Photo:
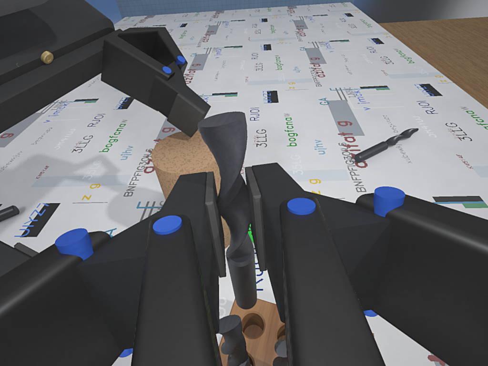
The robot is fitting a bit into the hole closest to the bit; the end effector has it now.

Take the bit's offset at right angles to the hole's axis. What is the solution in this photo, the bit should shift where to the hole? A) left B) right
B
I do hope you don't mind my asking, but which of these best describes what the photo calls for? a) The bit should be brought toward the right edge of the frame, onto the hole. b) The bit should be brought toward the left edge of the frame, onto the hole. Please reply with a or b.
a
